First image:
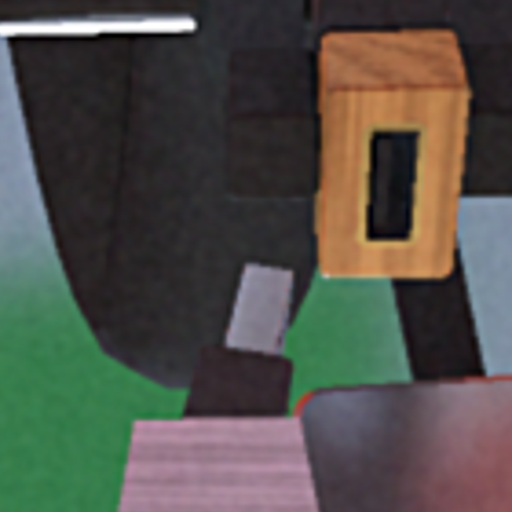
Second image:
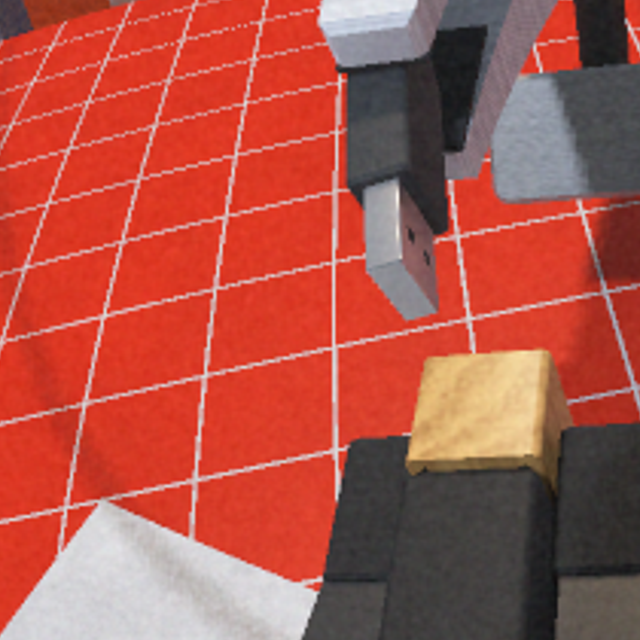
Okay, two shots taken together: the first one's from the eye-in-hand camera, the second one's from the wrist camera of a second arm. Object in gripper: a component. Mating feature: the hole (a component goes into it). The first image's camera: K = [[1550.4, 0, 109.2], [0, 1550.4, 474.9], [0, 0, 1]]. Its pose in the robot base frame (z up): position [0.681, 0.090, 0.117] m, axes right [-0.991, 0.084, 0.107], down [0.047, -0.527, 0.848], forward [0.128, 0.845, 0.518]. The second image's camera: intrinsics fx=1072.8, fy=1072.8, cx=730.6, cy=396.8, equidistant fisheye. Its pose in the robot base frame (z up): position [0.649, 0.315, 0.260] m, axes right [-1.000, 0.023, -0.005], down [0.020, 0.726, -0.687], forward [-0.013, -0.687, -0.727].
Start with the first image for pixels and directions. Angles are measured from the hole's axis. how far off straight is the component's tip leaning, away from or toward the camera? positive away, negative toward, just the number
-10°

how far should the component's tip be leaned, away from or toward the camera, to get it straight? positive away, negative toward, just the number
+10°

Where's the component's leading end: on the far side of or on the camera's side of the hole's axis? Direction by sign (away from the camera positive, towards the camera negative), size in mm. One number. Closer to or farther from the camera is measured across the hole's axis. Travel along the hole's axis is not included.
5

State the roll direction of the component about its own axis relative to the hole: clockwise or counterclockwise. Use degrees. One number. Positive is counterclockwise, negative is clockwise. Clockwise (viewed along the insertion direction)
-5

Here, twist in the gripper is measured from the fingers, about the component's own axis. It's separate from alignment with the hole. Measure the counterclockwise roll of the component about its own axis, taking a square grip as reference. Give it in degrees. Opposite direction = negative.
-4
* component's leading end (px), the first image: (265, 312)
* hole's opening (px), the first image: (391, 186)
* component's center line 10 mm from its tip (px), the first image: (246, 387)
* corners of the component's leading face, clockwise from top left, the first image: (246, 262), (294, 269), (283, 359), (238, 352)
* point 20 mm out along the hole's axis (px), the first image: (407, 292)
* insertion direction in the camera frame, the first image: [0.07, -0.62, 0.78]
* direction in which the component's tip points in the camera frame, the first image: [0.23, -0.75, 0.62]
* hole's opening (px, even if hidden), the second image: (509, 411)
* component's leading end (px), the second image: (403, 292)
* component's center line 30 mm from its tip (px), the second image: (395, 102)
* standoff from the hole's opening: 13 mm
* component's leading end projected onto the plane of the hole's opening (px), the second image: (383, 383)
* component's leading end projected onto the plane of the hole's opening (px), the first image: (264, 244)

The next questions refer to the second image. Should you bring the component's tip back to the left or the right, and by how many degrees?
The left, 13°
